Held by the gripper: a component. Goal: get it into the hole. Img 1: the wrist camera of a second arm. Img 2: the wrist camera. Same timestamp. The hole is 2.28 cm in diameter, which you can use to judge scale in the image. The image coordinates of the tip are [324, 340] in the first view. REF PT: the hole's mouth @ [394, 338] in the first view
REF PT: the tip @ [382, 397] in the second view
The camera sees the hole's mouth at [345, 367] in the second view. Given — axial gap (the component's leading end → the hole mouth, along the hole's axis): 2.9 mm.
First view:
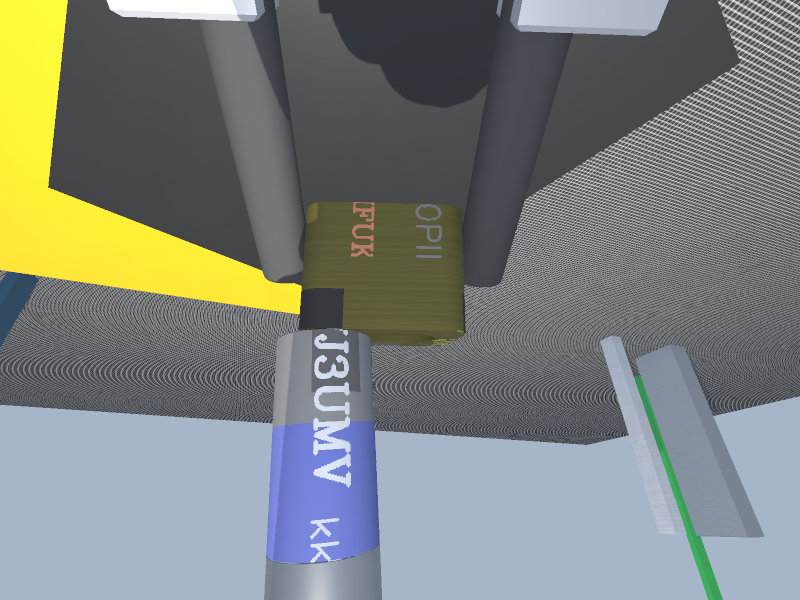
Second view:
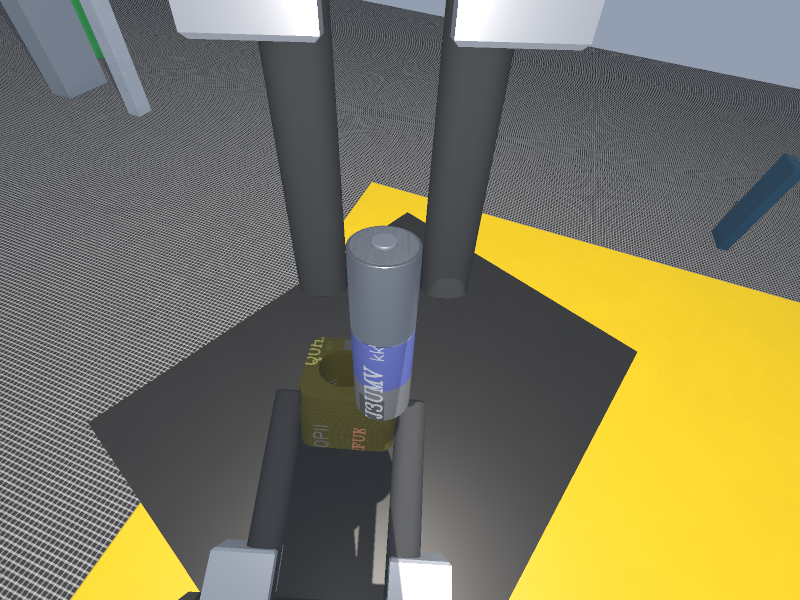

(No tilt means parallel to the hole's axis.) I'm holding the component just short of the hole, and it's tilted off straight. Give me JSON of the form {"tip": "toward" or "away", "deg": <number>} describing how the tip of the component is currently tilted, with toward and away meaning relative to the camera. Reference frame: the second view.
{"tip": "away", "deg": 8}
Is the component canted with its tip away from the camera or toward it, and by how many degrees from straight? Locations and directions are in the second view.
Tip away from the camera, 8°
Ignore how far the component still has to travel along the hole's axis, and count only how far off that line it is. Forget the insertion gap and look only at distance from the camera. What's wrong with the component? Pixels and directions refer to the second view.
Too close to the camera.
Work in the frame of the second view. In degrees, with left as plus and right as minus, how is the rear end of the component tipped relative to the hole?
+4°
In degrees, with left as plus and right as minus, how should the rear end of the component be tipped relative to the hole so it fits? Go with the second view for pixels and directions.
-4°
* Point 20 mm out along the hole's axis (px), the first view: [393, 414]
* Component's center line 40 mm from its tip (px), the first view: [324, 545]
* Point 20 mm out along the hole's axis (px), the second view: [347, 330]
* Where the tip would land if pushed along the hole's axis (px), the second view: [381, 402]
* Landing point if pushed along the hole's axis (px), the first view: [325, 327]
